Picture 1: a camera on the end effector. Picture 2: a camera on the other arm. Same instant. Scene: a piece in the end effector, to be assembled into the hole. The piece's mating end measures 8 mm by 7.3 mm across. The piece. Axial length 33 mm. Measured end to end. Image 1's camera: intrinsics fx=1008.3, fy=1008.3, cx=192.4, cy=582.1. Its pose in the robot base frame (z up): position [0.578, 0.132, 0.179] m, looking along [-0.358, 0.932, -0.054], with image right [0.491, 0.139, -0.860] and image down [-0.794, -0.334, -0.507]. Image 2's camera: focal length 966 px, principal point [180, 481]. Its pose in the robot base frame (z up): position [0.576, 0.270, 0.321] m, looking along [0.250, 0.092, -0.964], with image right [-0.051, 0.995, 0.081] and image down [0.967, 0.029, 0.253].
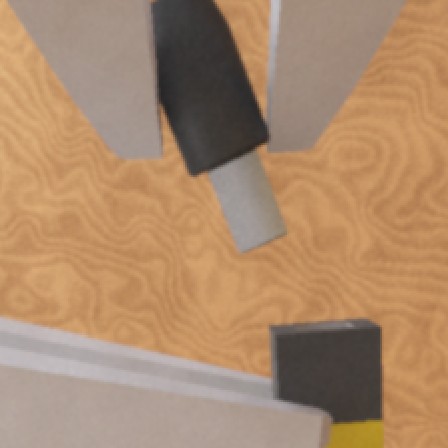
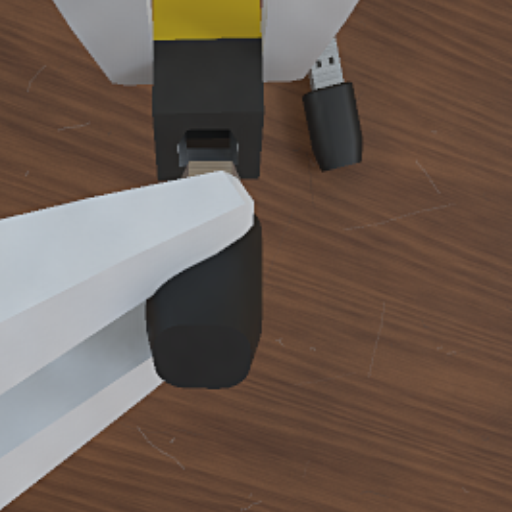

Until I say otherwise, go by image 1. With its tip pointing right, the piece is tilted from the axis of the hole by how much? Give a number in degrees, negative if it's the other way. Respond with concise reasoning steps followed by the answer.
Tip at [263, 243]
30 mm back along its center line: [178, 26]
If it were straight, that would be at [250, 7]
The difference has a component of 72.7 px left
At about 7.49 px/mm, that's 72.7 / 7.49 = 9.7 mm
Its back end leans asin(9.7 / 30) = 19° that way, so its tip points right
Answer: 19
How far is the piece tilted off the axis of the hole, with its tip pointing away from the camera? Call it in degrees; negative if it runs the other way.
4
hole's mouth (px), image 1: [322, 326]
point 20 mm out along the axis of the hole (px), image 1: [317, 180]
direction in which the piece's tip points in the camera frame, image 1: [0.40, 0.85, 0.33]
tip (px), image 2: [210, 184]
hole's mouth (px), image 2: [208, 148]
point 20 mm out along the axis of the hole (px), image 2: [210, 267]
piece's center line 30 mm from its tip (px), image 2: [202, 338]
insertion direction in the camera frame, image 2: [0.00, -0.94, 0.34]
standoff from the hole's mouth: 12.3 mm
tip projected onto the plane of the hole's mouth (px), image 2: [209, 109]
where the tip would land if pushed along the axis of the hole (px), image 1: [267, 330]
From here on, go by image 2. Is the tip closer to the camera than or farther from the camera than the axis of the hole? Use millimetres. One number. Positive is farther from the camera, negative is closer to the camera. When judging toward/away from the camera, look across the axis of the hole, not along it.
-8.1
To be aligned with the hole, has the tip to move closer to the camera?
no
